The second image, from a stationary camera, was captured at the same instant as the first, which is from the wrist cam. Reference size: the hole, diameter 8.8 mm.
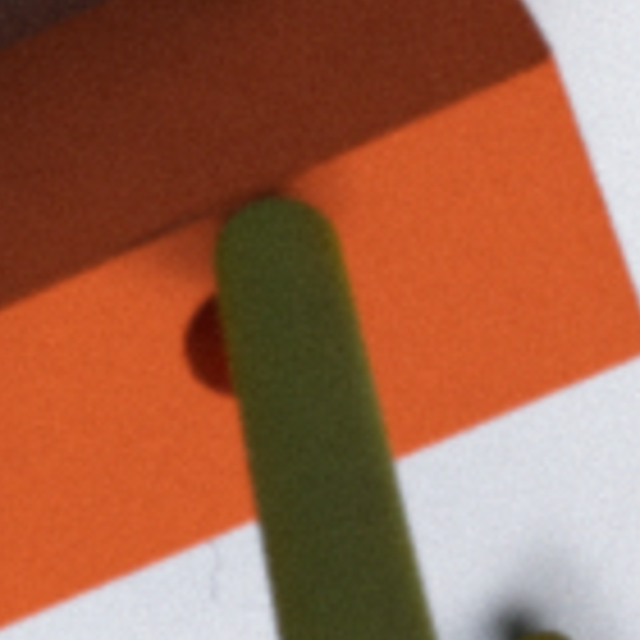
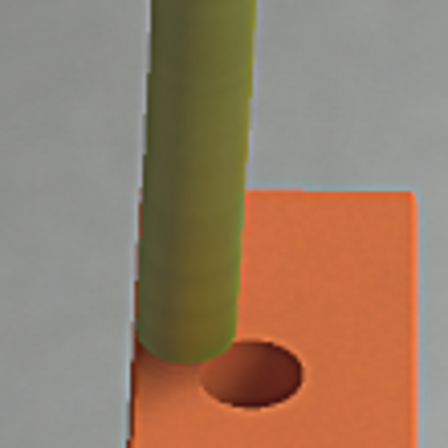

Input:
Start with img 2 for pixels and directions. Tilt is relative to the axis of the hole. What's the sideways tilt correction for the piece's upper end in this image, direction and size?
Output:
Left, 2°
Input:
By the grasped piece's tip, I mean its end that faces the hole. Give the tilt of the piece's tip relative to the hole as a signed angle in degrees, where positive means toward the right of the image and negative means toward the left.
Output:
-2°
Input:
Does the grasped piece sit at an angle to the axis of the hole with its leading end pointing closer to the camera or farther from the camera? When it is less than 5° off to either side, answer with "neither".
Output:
neither
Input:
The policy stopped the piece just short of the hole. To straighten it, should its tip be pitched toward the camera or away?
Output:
Its tip should be pitched toward the camera.
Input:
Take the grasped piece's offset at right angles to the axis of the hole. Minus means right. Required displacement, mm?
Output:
-5.5 mm
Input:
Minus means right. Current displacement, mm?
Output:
5.5 mm
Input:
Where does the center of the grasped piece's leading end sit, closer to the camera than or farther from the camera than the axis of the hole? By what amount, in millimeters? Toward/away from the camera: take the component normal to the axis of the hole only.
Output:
4.1 mm farther
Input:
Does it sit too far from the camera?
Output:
Yes.
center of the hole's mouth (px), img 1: (247, 340)
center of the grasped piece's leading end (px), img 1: (276, 257)
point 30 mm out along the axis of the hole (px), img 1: (316, 579)
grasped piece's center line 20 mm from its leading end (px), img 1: (311, 421)
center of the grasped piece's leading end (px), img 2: (186, 328)
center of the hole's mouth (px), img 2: (251, 374)
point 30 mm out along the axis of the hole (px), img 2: (256, 85)
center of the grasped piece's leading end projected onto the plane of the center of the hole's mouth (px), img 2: (185, 341)
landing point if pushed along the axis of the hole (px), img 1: (273, 247)
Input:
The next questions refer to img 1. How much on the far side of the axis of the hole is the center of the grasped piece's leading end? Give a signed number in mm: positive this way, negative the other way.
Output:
-5.9
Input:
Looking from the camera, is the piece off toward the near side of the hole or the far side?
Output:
Near side
